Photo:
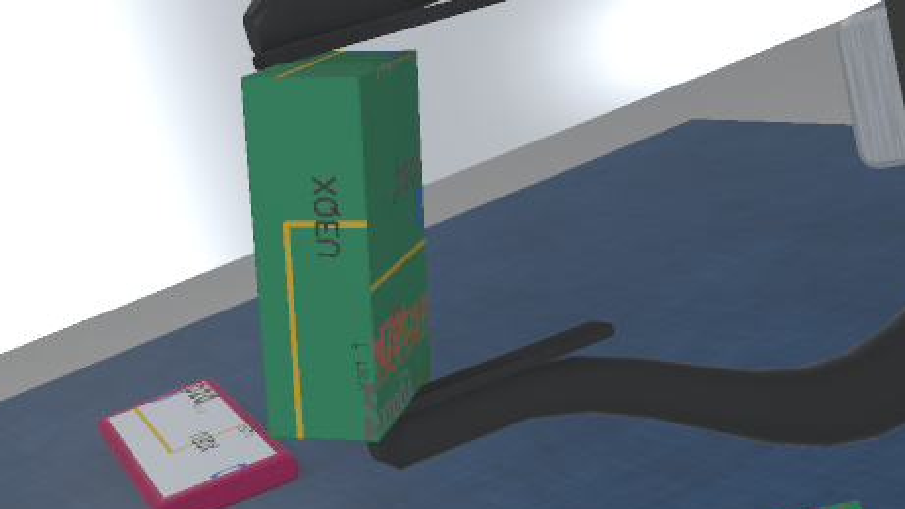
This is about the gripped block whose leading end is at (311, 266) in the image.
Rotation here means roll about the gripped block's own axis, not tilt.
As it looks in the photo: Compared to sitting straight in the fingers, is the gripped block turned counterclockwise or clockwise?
clockwise
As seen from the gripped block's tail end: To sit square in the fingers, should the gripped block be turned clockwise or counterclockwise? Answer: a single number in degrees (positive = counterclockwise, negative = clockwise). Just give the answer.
-13
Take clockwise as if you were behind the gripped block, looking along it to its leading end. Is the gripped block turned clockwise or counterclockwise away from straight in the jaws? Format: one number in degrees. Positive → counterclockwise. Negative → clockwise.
13
